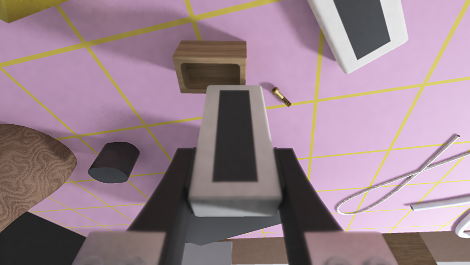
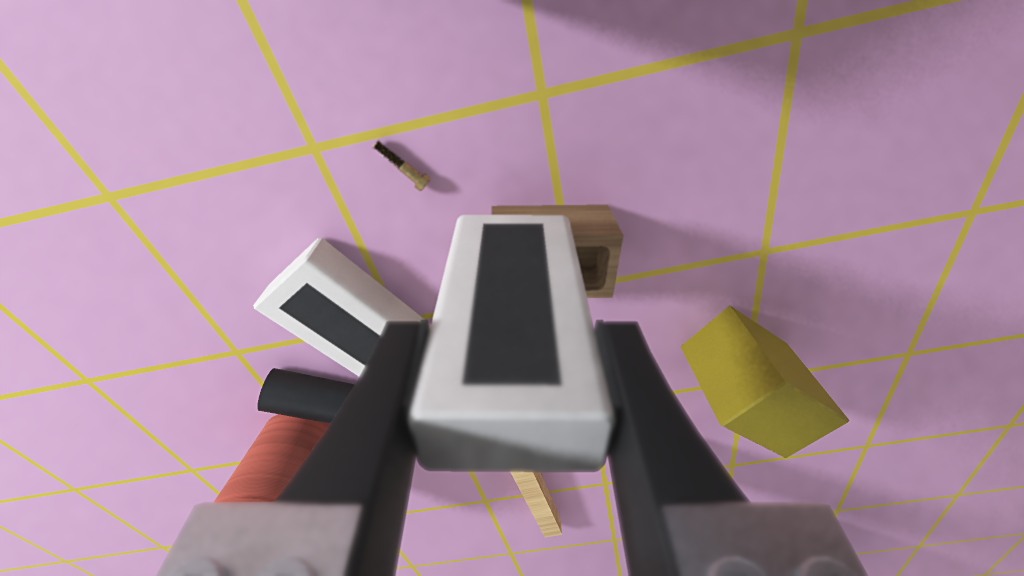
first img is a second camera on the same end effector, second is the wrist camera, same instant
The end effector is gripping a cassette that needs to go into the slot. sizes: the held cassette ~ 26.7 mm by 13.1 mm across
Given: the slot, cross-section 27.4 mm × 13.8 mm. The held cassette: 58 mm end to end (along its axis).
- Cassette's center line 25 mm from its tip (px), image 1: (234, 130)
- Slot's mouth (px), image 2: (555, 269)

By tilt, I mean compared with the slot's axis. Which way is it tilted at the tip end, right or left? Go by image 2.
right

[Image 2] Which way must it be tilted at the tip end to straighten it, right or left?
left
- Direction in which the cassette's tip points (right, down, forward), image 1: [-0.01, -0.71, 0.70]
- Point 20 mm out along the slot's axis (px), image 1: (205, 102)
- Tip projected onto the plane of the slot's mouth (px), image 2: (513, 237)

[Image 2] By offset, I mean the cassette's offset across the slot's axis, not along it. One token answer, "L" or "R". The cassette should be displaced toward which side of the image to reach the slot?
R

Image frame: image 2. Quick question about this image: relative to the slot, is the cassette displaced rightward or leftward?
It's displaced leftward.
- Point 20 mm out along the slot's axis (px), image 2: (565, 318)
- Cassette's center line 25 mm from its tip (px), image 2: (512, 299)

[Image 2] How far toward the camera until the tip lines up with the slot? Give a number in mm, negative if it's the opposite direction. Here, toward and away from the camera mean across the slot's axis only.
-11.4

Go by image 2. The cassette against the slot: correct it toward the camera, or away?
away
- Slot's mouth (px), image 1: (211, 77)
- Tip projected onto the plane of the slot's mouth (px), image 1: (234, 94)
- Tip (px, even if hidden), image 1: (234, 95)
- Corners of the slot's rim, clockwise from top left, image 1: (179, 62), (240, 63), (239, 90), (185, 89)
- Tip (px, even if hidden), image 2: (513, 238)

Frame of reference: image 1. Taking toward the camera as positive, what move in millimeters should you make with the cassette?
8.0 mm

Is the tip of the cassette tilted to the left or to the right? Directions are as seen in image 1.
The tip is tilted to the left.

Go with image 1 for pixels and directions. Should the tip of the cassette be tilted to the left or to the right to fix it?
The tip should be tilted to the right.
